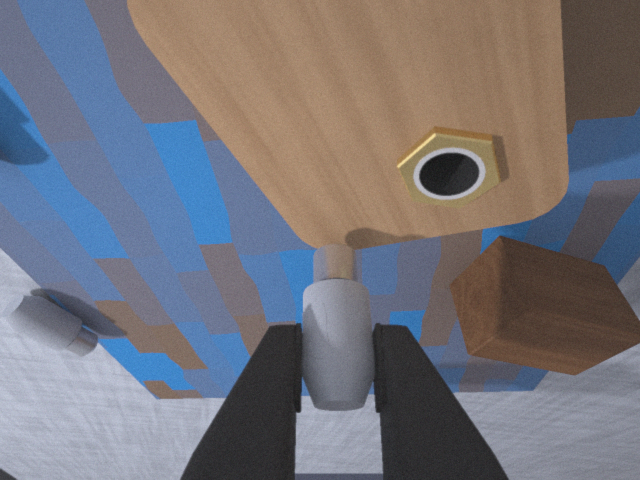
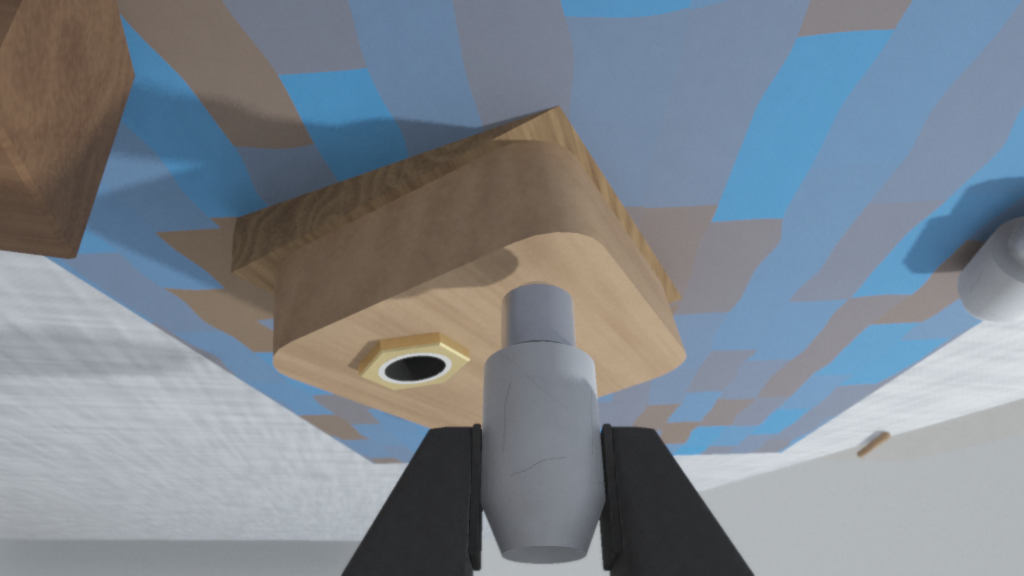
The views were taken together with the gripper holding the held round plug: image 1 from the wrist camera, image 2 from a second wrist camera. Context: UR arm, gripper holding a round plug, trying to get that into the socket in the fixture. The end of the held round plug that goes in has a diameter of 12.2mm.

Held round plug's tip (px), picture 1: (335, 250)
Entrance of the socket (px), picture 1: (448, 175)
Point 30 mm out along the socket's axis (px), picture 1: (453, 288)
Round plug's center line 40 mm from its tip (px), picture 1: (338, 397)
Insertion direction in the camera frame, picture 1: [0.17, -0.77, 0.61]
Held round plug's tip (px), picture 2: (537, 295)
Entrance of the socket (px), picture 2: (415, 368)
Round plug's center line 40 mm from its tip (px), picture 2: (543, 541)
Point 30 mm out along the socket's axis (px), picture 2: (431, 515)
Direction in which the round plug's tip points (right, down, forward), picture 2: [0.00, -0.83, 0.56]
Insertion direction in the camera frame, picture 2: [-0.17, -0.85, 0.50]
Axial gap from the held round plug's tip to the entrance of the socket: 3.4 mm
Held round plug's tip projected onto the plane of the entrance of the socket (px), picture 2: (533, 278)
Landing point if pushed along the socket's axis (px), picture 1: (336, 241)

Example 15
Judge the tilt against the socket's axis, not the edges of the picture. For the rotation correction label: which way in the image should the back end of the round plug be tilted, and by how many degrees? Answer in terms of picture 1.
Left, 10°

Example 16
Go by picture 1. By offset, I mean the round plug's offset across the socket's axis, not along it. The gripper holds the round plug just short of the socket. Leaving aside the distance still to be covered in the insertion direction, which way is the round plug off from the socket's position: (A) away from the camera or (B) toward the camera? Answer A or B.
A

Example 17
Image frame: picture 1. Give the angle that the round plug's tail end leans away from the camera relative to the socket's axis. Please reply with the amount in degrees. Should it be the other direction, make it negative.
5

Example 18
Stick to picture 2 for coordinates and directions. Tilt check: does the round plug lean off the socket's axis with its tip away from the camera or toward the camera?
Away
